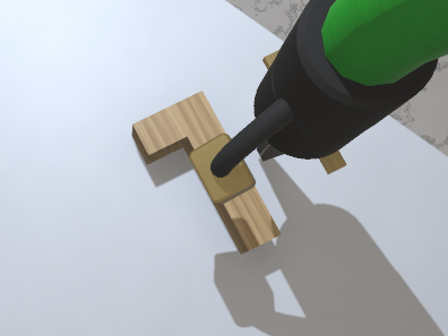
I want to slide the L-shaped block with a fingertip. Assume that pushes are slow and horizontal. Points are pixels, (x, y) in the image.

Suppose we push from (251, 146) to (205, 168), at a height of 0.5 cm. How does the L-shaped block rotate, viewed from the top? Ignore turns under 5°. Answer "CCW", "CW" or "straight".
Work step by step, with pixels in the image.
In the image, it goes mostly left.
The center of mass is at (208, 165).
The push's line passes through the center of mass.
Pushing left, through the center of mass, slides it with almost no turn.
Answer: straight
